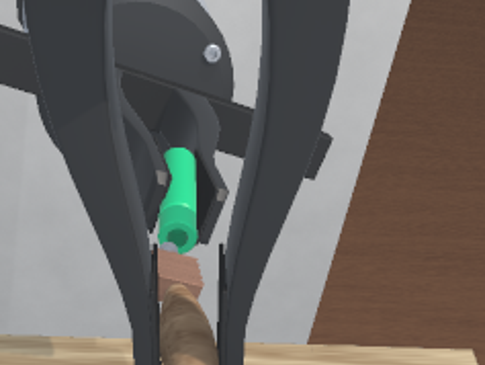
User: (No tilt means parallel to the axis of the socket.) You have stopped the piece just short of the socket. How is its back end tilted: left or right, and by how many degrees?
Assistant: Right, 7°
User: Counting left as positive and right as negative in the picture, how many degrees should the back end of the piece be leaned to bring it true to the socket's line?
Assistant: 7°
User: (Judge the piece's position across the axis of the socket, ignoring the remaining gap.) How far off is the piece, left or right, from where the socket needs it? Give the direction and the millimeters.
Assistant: 2 mm left
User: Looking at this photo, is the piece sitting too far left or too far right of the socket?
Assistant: It's sitting too far left.
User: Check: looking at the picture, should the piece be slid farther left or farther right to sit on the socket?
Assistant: Farther right
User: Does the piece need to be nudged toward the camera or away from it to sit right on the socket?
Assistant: Away from it
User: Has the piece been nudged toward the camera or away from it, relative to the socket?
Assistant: Toward it
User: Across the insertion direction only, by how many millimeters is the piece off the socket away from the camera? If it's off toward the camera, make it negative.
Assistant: -1 mm
